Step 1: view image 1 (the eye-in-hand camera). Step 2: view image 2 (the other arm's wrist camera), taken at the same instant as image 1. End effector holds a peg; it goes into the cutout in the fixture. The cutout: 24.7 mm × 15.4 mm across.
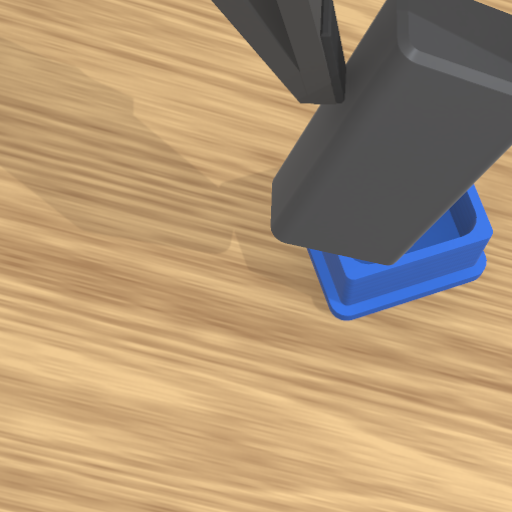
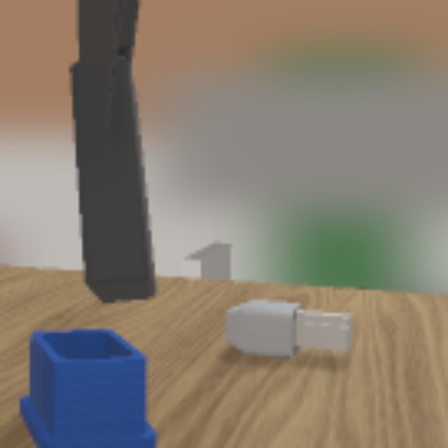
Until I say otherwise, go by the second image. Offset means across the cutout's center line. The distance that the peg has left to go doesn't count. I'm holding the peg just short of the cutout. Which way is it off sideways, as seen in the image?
Right.
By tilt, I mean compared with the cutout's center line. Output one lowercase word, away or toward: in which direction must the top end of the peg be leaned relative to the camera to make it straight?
toward
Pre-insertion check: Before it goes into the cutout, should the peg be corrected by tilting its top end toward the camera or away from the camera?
Its top end should be tilted 20° toward the camera.
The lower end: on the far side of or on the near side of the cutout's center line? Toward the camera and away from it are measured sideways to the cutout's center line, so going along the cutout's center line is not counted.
near side
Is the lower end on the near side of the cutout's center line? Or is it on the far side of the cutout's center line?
near side
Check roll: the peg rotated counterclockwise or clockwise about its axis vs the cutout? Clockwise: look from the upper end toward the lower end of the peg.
clockwise
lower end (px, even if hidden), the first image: (334, 223)
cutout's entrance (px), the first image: (404, 210)
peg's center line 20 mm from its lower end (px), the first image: (387, 156)
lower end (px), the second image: (122, 292)
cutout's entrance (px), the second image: (85, 344)
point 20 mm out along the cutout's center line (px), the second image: (86, 248)
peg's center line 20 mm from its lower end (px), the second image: (114, 194)
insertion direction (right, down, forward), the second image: [-0.02, 1.00, -0.06]
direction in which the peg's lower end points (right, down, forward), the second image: [0.07, 0.92, -0.40]
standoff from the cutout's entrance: 13 mm
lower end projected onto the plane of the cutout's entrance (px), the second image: (122, 361)
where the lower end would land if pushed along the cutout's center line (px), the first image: (330, 253)
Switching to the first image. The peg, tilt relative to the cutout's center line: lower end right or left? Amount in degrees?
17° left
